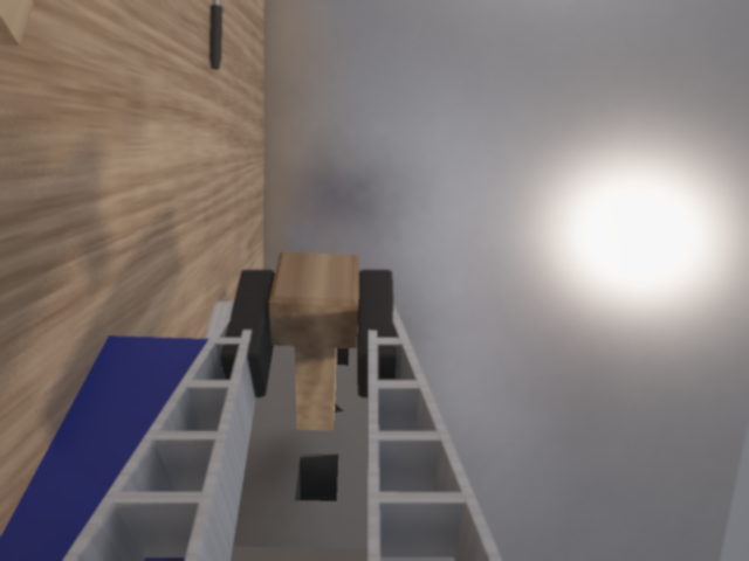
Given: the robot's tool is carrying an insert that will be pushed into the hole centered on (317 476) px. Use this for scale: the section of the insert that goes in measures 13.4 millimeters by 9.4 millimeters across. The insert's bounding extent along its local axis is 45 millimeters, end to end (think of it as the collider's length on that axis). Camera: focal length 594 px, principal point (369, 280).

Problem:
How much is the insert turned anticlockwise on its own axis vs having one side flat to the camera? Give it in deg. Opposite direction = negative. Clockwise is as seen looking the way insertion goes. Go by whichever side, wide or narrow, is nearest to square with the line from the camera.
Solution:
-4
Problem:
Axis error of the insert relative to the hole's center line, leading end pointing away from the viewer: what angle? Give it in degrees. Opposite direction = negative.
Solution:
2
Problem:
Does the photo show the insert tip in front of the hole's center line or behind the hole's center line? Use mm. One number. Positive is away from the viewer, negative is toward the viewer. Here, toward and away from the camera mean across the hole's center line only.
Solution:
12.0
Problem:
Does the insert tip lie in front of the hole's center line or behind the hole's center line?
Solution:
behind
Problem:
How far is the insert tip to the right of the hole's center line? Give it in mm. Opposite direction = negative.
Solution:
-0.2
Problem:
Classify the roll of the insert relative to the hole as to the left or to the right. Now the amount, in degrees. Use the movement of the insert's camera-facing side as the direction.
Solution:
left, 1°
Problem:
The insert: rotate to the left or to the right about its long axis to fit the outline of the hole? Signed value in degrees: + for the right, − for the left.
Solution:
1
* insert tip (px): (316, 410)
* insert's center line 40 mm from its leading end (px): (316, 292)
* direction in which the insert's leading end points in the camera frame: [-0.05, 0.80, 0.59]
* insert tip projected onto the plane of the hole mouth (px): (316, 440)
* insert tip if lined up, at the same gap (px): (317, 446)
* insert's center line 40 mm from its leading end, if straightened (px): (317, 288)
